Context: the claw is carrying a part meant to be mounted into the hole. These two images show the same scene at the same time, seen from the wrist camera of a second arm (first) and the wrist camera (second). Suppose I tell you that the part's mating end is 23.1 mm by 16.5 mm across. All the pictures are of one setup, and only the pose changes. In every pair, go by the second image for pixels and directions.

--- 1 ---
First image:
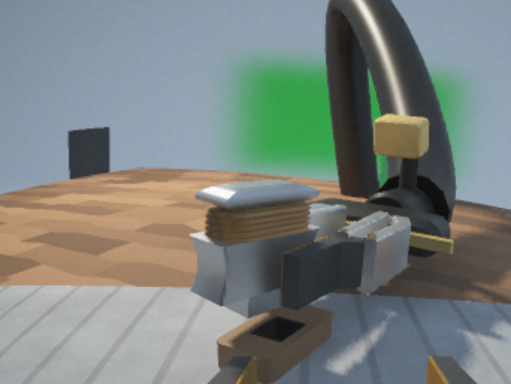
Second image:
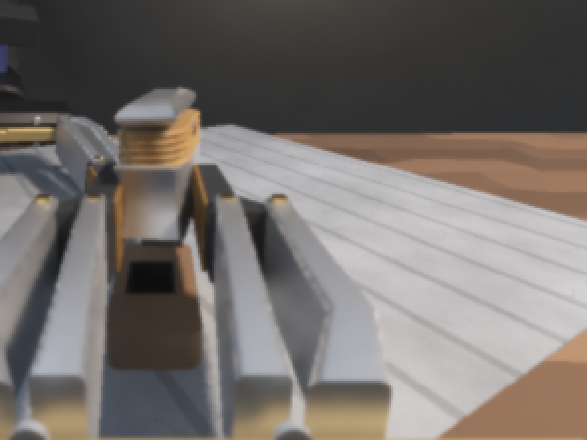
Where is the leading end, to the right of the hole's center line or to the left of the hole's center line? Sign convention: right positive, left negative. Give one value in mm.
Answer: 6.8
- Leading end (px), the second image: (168, 233)
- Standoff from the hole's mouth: 13.1 mm

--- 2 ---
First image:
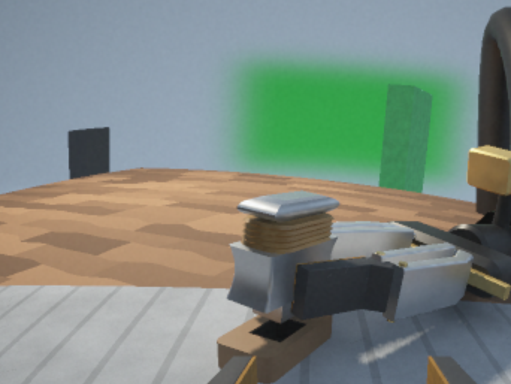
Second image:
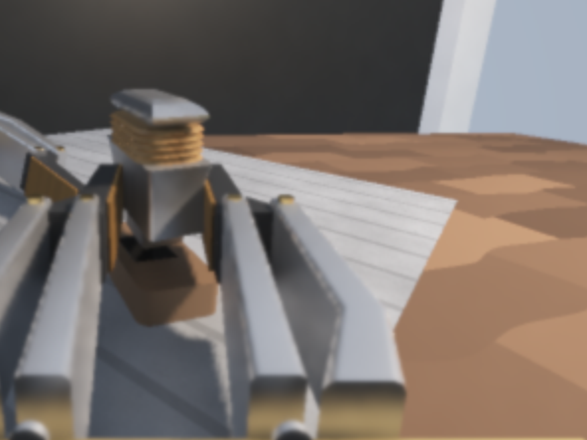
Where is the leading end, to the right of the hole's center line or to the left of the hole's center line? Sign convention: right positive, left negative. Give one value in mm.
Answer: 2.9
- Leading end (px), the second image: (153, 233)
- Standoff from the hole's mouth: 7.0 mm

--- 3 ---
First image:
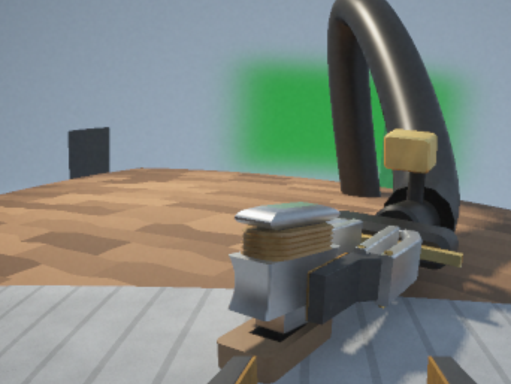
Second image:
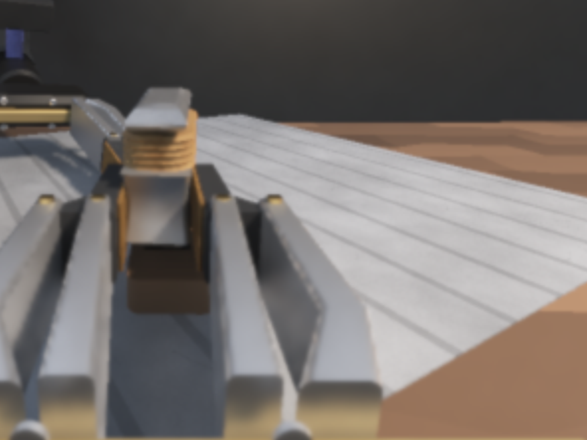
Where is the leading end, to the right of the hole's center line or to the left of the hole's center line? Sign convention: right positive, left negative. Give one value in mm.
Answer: -1.6
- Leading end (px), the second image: (163, 233)
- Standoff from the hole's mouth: 2.2 mm

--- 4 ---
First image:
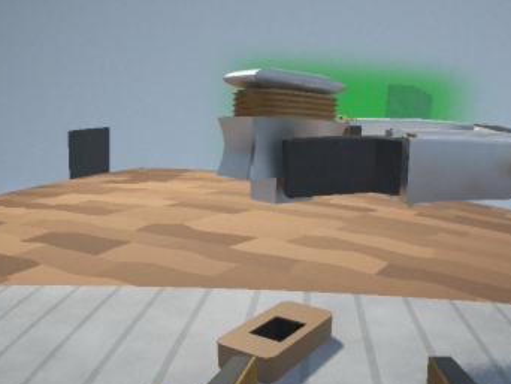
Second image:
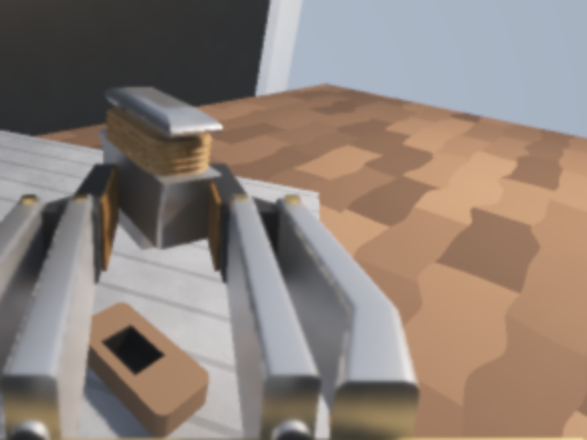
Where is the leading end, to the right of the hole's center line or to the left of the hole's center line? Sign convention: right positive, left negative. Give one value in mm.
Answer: 2.2
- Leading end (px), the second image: (146, 232)
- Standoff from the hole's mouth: 61.5 mm

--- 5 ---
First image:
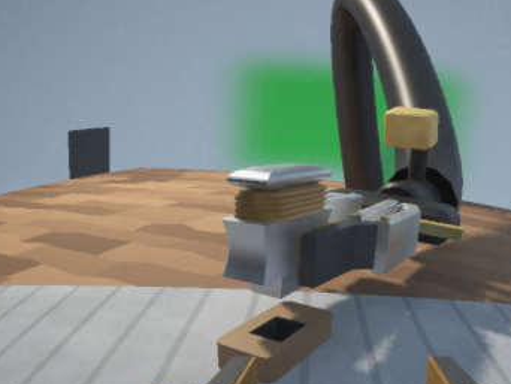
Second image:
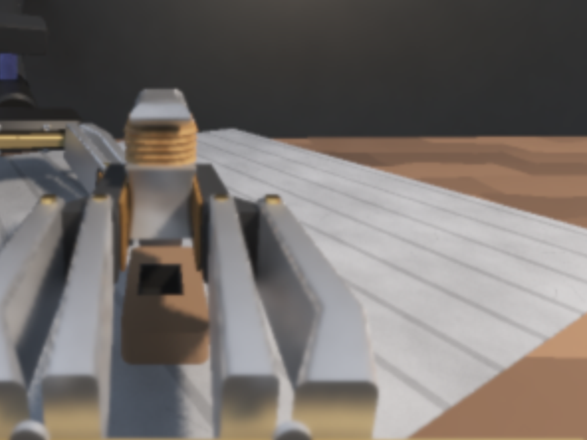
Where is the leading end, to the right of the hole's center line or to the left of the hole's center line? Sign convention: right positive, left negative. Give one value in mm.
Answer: 0.0
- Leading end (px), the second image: (160, 233)
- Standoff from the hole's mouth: 20.3 mm

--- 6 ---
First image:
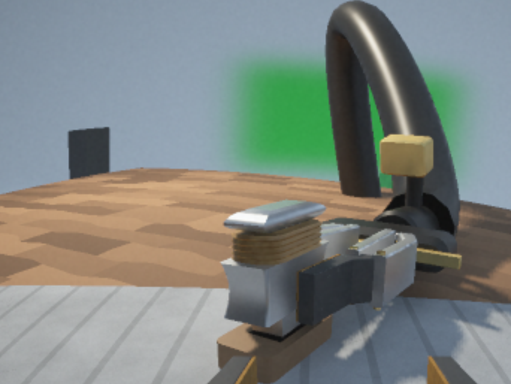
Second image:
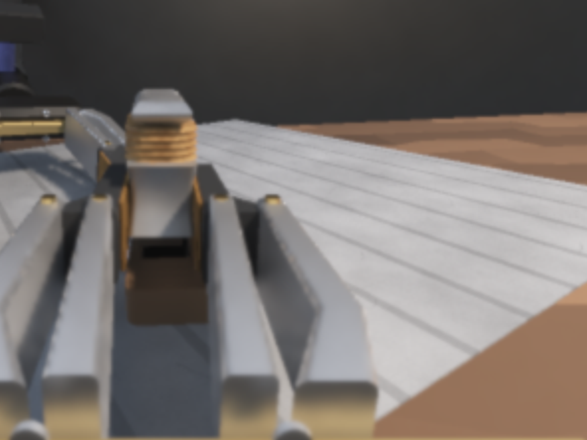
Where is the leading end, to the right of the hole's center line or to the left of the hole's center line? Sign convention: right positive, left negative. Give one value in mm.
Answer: -2.2
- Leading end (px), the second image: (159, 234)
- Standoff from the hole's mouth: 3.1 mm
